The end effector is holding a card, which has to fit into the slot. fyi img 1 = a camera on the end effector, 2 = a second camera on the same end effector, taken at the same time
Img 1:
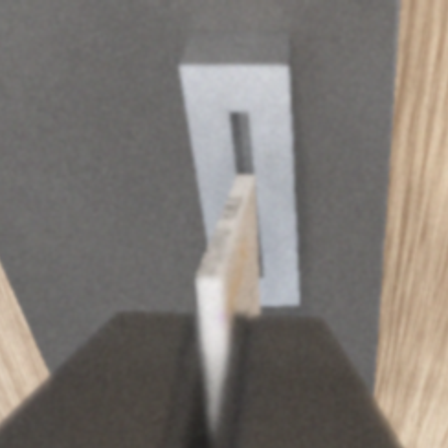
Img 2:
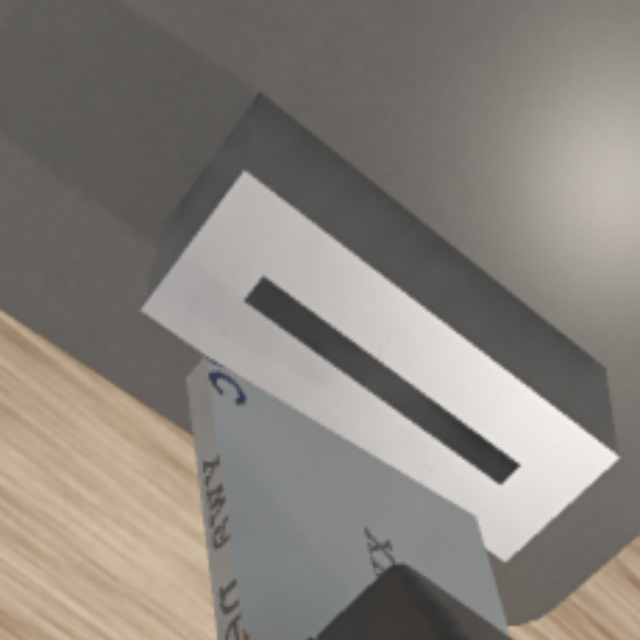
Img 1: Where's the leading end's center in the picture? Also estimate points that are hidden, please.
[250, 270]
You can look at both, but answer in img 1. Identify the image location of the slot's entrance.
[248, 203]
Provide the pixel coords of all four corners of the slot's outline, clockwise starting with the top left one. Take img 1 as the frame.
[228, 111], [248, 111], [264, 277], [248, 278]
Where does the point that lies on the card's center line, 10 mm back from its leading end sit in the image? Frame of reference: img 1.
[243, 302]
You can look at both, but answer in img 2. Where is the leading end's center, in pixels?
[340, 449]
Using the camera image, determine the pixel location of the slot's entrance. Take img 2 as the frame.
[388, 386]
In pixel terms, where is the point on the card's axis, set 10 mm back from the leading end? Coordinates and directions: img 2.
[361, 551]
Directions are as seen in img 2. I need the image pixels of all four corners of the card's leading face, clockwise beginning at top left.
[205, 353], [476, 514], [456, 532], [186, 376]
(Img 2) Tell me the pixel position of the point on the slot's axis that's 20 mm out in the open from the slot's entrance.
[381, 552]
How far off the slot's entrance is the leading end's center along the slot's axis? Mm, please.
11.1 mm
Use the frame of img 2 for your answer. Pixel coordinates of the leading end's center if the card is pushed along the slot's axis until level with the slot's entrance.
[347, 364]
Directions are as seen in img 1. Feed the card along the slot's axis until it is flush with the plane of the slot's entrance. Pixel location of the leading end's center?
[254, 226]
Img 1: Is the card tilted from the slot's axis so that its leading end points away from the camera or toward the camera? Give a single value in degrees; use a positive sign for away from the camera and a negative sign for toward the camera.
11
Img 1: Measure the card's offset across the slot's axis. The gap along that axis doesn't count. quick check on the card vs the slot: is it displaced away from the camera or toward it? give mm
away from the camera, 3.4 mm
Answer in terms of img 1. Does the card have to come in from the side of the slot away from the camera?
Yes
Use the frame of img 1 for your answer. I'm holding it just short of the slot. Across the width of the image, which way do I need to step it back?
To the left.
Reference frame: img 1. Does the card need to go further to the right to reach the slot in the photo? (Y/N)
N
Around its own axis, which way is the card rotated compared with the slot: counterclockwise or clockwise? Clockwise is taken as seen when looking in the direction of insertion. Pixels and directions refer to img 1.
Clockwise
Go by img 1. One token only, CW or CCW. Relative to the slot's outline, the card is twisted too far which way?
CW
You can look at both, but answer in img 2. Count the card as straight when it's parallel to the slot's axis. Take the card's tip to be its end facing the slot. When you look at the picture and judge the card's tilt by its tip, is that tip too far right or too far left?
The tip is too far left.
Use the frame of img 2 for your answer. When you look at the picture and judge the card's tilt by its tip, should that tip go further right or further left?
The tip should go further right.
